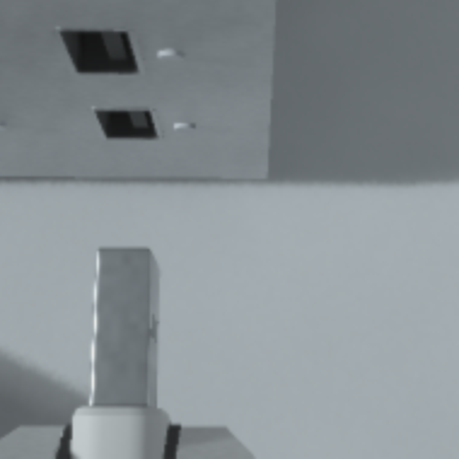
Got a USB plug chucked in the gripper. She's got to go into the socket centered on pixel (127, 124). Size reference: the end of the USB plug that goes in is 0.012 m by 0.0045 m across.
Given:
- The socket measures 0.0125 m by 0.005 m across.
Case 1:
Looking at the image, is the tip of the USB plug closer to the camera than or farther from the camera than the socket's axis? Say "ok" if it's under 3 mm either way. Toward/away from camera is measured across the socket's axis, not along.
Closer

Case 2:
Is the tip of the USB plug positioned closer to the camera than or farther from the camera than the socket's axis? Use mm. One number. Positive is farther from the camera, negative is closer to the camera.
-6.7

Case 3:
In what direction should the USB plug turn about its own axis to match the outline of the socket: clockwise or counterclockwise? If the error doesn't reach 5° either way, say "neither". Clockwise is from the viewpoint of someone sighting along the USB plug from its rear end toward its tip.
neither

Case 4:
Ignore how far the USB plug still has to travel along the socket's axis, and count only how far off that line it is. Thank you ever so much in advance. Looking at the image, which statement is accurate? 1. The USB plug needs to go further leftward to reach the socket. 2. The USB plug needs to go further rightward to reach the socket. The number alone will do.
1

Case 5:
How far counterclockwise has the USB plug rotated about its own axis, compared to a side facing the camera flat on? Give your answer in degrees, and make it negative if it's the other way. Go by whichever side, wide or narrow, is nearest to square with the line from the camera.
4.7

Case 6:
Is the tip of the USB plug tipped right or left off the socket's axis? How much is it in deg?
0.4° left

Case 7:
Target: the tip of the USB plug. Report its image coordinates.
(129, 257)

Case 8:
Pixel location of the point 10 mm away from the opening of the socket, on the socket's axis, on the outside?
(122, 236)

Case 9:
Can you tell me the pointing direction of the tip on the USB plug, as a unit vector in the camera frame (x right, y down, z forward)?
[0.00, -0.92, 0.39]

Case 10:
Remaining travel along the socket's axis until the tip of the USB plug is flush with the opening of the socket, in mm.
12.7 mm

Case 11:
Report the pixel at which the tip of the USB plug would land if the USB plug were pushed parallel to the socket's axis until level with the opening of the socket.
(135, 108)

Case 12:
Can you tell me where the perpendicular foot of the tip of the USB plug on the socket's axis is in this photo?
(121, 267)
